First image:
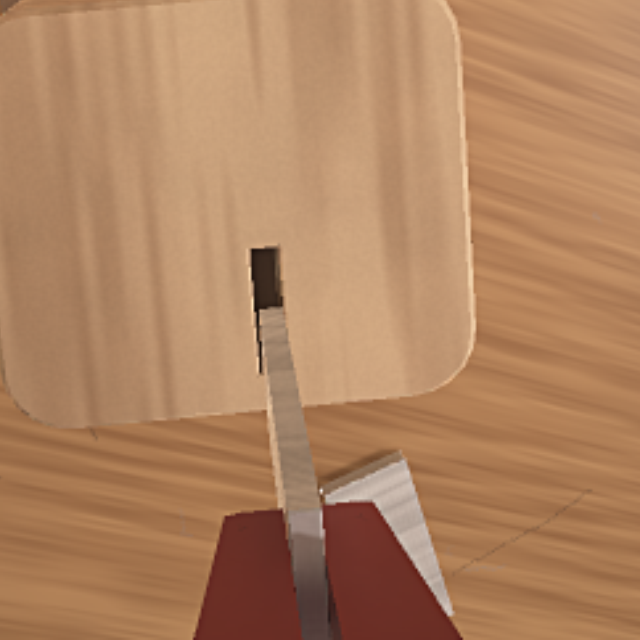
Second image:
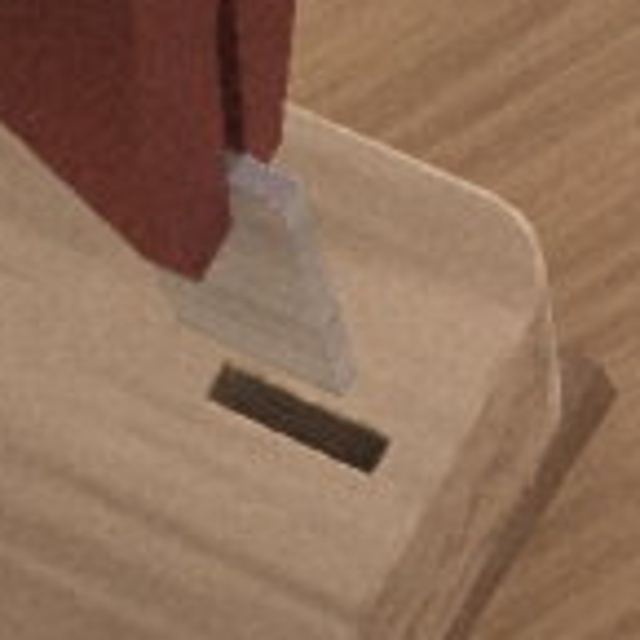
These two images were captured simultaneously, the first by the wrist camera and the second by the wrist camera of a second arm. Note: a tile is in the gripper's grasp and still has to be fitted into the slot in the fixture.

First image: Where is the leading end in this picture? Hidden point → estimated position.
(275, 373)

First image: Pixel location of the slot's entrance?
(269, 311)

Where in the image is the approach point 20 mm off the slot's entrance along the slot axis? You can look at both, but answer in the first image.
(281, 385)

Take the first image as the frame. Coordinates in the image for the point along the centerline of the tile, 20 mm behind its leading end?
(291, 472)

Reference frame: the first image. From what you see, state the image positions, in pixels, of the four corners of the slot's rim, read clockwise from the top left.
(249, 250), (278, 247), (288, 371), (259, 373)

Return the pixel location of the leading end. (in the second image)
(267, 348)

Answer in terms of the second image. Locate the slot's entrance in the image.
(296, 417)

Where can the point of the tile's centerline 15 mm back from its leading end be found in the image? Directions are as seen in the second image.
(242, 277)

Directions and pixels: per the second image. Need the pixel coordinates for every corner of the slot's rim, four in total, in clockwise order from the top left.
(224, 361), (390, 439), (370, 475), (204, 396)

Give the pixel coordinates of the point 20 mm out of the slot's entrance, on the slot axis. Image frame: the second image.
(266, 332)

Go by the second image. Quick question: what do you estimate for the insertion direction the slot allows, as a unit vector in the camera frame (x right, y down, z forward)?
[0.11, 0.22, 0.97]

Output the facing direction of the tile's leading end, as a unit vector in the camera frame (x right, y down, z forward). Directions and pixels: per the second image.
[0.11, 0.22, 0.97]

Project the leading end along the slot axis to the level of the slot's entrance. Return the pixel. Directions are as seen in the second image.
(293, 421)

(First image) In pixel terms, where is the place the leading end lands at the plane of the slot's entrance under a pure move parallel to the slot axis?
(265, 311)

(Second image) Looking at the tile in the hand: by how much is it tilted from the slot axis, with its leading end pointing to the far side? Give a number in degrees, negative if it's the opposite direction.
0

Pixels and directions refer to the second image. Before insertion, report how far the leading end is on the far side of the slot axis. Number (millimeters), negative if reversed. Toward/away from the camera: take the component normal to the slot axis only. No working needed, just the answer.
0

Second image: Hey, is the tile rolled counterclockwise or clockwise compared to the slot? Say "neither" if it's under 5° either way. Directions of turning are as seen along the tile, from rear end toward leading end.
neither

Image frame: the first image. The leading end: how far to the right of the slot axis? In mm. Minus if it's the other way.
0
